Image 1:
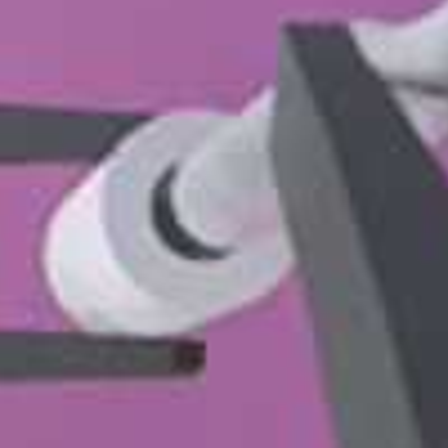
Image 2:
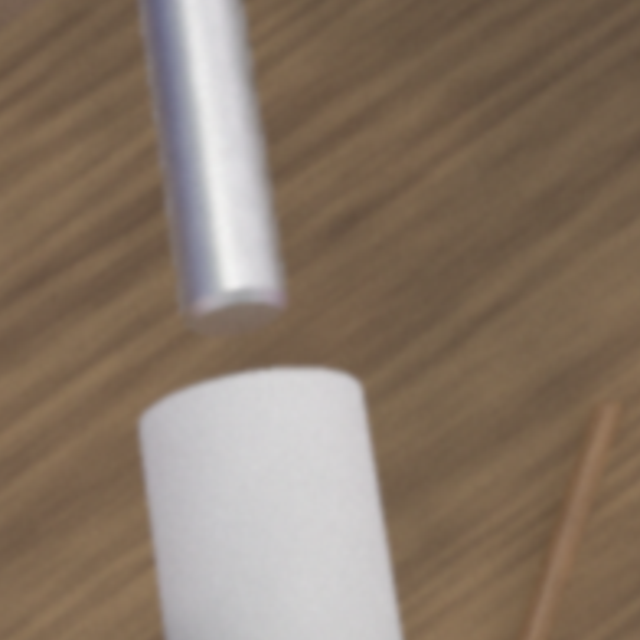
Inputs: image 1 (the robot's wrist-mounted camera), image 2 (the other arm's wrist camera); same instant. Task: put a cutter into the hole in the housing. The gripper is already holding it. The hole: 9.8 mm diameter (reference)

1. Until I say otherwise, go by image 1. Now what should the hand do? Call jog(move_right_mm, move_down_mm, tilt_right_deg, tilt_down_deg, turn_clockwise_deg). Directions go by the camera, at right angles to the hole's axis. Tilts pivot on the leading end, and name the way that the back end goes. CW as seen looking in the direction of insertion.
jog(-0.1, -0.1, 0, 0, 0)
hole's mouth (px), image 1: [201, 209]
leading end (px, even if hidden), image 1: [223, 197]
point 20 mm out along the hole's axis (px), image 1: [251, 176]
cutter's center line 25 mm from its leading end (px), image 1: [294, 149]
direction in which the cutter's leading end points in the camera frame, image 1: [0.00, 0.22, 0.98]
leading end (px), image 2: [235, 319]
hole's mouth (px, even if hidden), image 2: [248, 410]
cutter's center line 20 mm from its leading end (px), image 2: [206, 117]
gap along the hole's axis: 8.6 mm
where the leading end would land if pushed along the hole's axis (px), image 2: [249, 411]
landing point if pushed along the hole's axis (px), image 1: [203, 211]
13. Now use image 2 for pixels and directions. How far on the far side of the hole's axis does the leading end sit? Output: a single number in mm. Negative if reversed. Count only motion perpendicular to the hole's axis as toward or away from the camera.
0.2
